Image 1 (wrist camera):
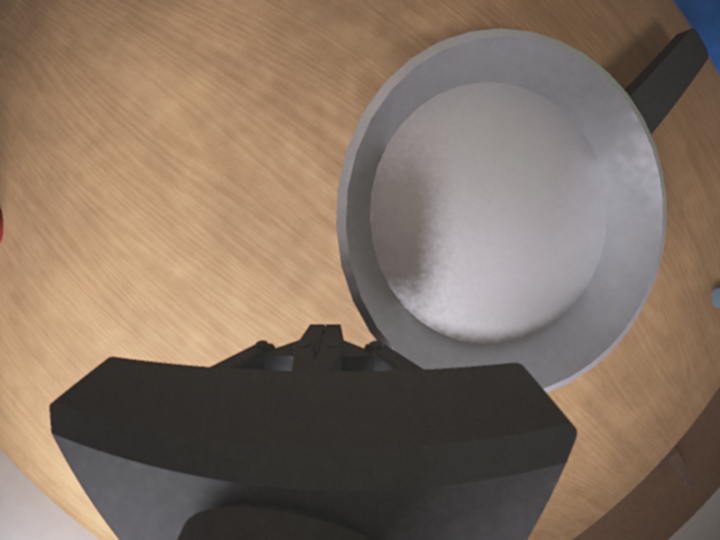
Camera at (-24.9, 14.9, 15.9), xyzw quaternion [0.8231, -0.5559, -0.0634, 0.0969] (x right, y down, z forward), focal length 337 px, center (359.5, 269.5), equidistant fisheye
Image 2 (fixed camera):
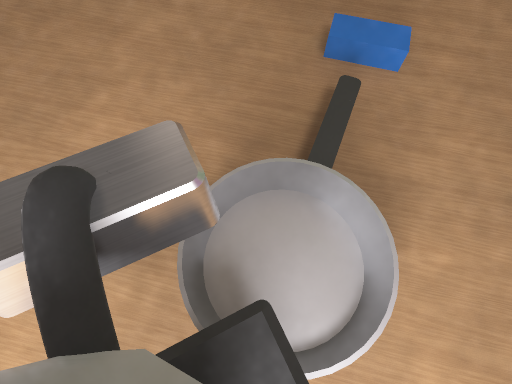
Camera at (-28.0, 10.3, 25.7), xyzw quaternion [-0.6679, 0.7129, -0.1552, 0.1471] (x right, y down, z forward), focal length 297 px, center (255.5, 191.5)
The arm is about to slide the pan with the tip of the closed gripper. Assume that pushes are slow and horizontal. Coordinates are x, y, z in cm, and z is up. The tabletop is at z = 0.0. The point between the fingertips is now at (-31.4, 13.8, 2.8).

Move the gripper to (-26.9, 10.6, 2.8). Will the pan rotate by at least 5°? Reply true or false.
false

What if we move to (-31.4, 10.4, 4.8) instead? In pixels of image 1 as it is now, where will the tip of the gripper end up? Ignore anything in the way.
(402, 394)

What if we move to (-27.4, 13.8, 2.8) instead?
(360, 262)

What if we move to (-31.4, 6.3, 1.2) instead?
(464, 376)
